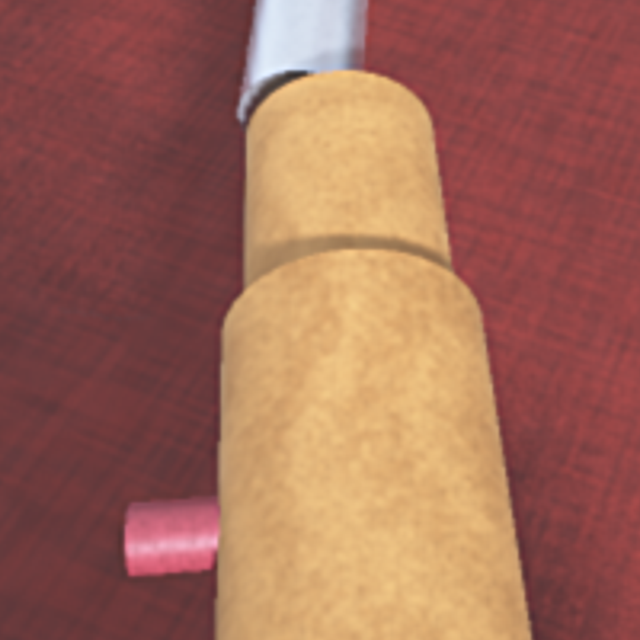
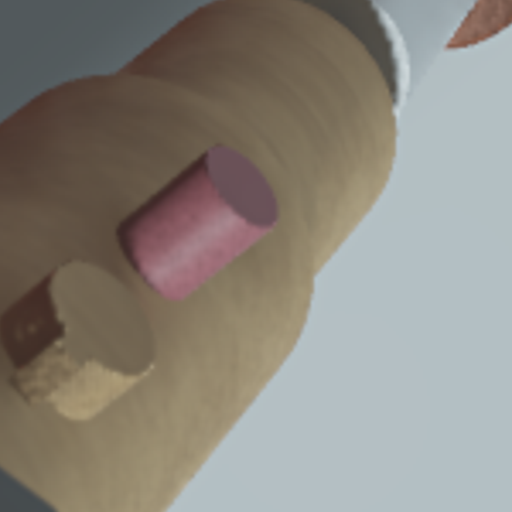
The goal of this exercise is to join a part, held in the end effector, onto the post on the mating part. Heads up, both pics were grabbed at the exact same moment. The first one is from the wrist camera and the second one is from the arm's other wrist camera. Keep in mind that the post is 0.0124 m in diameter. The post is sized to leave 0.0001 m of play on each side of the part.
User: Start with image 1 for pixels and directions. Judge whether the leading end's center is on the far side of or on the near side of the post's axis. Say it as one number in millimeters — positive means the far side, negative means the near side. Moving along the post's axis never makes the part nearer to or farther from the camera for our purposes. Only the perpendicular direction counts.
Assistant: -0.7
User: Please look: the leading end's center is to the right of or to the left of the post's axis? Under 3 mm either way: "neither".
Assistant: right
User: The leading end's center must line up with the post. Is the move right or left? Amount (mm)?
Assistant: left, 4.2 mm
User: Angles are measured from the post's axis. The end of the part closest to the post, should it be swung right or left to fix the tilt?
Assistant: It should be swung right.
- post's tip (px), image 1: (299, 117)
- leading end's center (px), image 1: (339, 138)
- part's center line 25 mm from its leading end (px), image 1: (353, 340)
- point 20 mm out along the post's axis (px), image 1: (283, 264)
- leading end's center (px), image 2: (270, 121)
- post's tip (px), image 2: (322, 69)
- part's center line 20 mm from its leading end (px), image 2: (167, 223)
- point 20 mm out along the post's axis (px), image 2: (253, 153)
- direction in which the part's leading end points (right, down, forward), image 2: [0.31, -0.42, 0.85]
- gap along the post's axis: 3.5 mm
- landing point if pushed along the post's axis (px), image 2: (281, 108)
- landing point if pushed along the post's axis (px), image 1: (341, 115)
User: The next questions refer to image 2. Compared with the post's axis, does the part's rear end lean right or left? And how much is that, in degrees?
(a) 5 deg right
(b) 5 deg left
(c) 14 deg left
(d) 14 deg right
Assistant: b
